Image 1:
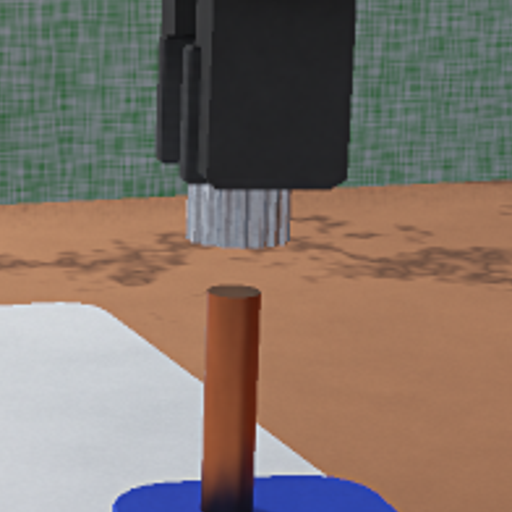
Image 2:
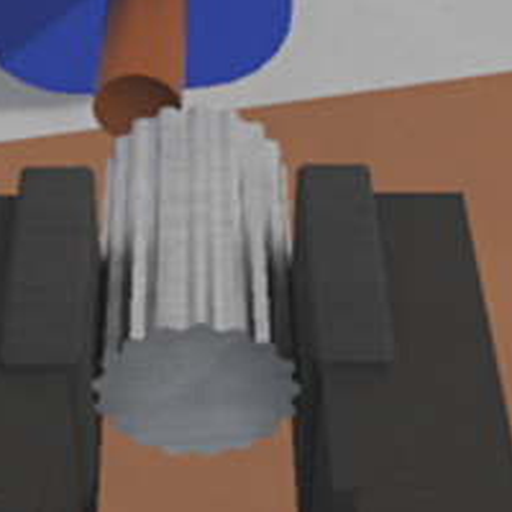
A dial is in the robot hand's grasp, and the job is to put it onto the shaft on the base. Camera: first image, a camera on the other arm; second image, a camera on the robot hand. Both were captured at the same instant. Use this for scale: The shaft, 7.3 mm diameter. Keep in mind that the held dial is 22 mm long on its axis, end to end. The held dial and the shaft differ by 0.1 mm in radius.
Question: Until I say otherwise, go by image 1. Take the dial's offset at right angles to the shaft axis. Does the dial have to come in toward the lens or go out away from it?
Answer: in
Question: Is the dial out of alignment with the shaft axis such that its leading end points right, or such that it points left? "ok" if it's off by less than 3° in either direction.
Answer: ok
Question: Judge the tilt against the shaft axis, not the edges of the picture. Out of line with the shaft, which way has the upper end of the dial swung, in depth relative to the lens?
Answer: Away from the lens
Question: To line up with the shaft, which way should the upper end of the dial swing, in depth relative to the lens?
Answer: Toward the lens
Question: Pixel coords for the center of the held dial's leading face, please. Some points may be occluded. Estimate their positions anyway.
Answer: (237, 239)
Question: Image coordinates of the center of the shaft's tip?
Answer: (233, 291)
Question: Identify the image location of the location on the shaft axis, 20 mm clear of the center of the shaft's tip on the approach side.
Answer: (238, 142)
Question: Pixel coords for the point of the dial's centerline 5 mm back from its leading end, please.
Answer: (239, 202)
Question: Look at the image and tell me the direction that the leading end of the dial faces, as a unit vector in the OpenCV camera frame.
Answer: [-0.02, 0.98, 0.20]
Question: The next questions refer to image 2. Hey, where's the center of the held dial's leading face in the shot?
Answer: (195, 172)
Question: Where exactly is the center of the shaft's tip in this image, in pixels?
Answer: (137, 109)
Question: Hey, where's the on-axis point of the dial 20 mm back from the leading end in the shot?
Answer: (196, 374)
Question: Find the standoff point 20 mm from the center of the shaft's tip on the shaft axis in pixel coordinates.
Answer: (120, 291)
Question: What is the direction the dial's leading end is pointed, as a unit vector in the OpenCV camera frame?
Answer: [-0.02, -0.63, 0.77]
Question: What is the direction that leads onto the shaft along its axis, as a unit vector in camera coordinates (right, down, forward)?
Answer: [0.01, -0.62, 0.78]
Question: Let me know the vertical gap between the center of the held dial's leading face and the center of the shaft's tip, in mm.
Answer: 6 mm
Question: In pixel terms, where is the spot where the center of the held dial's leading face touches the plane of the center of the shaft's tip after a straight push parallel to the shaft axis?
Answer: (197, 122)
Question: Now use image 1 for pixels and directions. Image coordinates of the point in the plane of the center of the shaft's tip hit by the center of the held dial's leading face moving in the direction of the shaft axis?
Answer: (236, 282)
